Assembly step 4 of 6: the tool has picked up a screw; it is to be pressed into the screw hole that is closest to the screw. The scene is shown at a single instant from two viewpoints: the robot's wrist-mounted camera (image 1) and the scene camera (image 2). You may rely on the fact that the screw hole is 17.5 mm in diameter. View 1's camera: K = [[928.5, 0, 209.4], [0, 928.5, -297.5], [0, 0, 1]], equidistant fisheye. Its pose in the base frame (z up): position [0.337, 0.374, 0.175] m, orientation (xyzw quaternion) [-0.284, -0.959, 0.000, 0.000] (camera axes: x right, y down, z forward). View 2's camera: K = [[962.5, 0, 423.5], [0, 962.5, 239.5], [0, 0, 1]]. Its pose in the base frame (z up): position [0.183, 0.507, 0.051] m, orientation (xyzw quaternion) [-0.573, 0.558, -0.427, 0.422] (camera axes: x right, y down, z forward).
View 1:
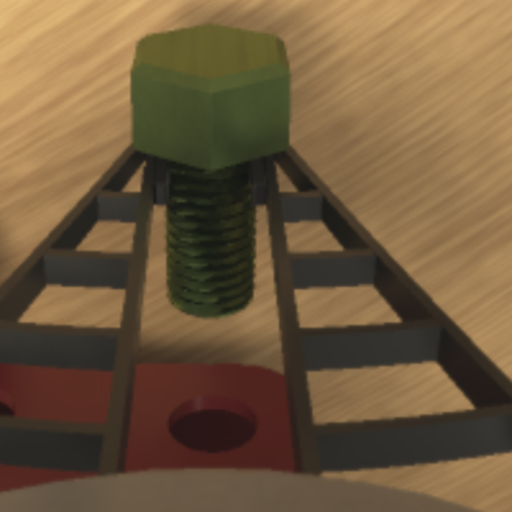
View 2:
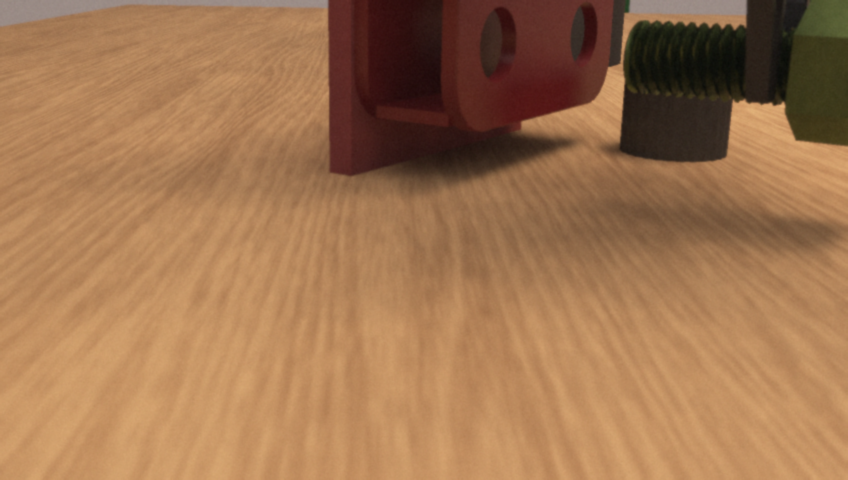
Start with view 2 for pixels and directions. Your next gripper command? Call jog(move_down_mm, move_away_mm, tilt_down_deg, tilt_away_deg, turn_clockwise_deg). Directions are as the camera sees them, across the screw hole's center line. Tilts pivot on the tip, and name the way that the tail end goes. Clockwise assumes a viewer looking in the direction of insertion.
jog(-0.4, -0.4, 0, 0, 0)
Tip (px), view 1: (210, 295)
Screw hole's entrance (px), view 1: (212, 423)
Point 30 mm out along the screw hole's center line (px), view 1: (212, 312)
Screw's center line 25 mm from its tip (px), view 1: (210, 181)
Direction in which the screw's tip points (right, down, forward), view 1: [0.00, 1.00, 0.00]
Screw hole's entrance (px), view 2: (498, 44)
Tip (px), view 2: (636, 56)
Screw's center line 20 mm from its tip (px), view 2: (728, 63)
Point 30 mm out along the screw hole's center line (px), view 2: (618, 53)
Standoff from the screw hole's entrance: 34 mm
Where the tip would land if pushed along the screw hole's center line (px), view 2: (499, 46)
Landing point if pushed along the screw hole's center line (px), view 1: (210, 422)
